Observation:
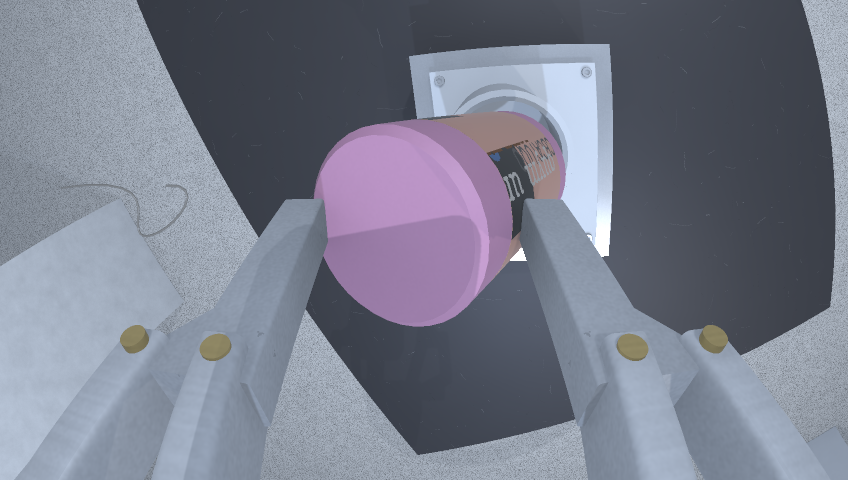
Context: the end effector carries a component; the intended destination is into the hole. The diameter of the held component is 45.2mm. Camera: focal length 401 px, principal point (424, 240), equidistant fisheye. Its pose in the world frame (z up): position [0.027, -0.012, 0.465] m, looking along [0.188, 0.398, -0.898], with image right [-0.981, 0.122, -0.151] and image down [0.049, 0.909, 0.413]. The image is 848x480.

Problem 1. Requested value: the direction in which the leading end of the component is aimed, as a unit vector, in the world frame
[-0.36, 0.10, -0.93]

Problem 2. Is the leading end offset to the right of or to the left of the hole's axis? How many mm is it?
0.8 mm left

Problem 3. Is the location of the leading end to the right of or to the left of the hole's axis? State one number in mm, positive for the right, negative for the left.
-0.8

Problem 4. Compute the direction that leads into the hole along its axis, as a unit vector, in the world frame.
[0.00, 0.00, -1.00]

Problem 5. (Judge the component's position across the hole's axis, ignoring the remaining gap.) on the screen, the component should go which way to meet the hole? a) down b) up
b

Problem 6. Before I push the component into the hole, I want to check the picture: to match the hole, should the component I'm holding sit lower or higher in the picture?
higher

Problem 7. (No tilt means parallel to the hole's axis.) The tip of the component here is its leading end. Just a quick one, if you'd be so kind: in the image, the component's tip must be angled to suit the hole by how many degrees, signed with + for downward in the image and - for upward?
-3°

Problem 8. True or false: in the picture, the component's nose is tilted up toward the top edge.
False

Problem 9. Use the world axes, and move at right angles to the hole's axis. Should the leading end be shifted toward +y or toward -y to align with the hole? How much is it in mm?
1.0 mm -y

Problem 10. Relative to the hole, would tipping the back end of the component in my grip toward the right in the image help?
Yes

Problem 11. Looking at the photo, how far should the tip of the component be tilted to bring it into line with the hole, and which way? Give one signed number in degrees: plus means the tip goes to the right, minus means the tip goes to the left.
-22°

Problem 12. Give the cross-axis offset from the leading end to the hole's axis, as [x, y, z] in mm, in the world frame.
[-0.9, -1.0, 0.0]

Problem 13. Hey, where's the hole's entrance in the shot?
(507, 157)

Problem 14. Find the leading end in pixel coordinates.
(507, 171)

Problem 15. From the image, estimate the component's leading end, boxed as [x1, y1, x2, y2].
[457, 116, 560, 224]

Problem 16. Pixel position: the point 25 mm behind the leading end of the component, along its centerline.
(482, 184)

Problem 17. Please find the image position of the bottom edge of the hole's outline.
(503, 210)

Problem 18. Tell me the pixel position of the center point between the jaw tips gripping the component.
(424, 219)

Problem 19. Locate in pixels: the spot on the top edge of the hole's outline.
(510, 101)

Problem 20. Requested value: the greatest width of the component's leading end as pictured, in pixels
110

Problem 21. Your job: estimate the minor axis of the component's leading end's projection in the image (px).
101

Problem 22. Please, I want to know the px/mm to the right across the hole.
2.4

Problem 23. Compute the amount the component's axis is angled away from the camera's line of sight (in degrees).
21

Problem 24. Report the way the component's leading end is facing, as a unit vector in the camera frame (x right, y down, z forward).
[0.51, -0.31, 0.80]

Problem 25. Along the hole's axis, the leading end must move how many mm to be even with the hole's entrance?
Hard to tell when looking along the axis: roughly 9 to 27 mm. A look from the side would help.

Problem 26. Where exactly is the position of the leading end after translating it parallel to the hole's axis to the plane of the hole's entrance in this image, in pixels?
(505, 160)

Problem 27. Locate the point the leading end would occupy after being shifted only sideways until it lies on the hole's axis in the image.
(509, 168)

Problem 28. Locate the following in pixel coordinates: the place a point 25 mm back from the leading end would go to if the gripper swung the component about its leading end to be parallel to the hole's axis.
(510, 191)

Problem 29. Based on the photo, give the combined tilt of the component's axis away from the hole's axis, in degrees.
22
